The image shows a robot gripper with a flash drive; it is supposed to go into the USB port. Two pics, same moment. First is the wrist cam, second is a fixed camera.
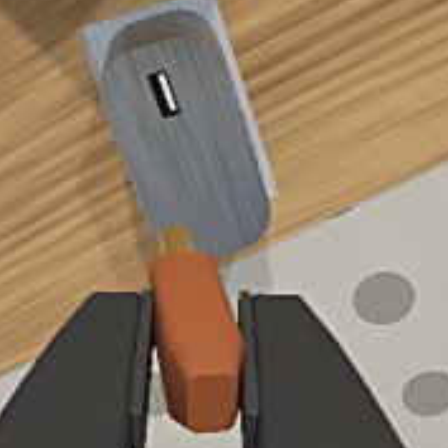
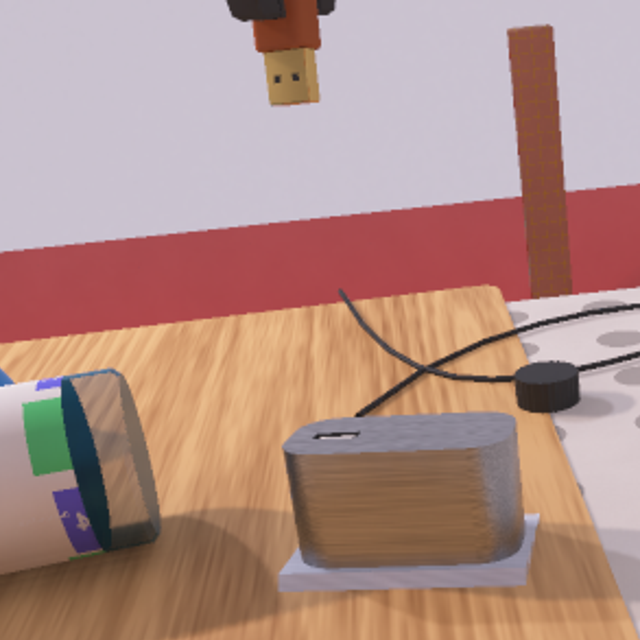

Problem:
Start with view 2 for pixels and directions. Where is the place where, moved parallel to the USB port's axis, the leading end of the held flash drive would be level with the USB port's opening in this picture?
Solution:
[344, 434]

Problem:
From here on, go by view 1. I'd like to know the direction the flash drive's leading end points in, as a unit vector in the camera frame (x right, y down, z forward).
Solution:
[-0.12, -0.51, 0.85]

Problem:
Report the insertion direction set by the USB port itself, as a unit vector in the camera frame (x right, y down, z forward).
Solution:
[-0.02, -0.55, 0.84]

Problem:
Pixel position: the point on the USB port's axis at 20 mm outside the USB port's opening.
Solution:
[164, 120]

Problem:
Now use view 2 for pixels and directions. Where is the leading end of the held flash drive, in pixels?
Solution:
[295, 103]

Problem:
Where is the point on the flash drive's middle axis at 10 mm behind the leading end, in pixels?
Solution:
[289, 59]

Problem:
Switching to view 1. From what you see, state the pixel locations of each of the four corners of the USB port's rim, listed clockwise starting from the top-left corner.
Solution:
[146, 75], [165, 69], [181, 113], [162, 119]

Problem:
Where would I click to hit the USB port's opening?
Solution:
[163, 94]

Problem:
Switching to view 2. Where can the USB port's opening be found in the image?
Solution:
[336, 435]

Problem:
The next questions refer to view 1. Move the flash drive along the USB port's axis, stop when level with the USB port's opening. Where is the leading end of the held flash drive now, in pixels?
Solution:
[168, 101]

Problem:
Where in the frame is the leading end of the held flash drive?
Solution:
[173, 259]

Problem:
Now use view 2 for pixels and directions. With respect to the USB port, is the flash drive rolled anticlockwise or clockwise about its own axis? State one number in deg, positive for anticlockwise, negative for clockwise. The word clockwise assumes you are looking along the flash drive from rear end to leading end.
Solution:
-18

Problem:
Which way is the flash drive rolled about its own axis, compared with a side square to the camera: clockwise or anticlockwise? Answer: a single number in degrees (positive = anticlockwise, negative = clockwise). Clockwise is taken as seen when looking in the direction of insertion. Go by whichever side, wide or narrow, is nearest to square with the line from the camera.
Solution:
-36

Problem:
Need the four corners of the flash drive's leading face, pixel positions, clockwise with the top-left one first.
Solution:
[269, 105], [309, 101], [321, 102], [280, 106]

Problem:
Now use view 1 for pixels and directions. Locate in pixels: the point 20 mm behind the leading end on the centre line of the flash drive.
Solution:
[189, 319]

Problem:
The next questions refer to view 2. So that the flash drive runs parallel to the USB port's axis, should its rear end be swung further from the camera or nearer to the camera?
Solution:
Nearer

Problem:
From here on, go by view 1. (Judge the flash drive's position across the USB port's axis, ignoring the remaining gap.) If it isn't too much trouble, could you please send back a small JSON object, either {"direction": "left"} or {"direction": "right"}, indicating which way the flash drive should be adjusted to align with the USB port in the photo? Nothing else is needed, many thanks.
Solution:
{"direction": "left"}

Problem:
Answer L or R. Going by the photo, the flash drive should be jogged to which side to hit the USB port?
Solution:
L

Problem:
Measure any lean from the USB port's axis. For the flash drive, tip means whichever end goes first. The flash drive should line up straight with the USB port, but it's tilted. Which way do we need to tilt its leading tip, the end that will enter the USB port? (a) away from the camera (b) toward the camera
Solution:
b
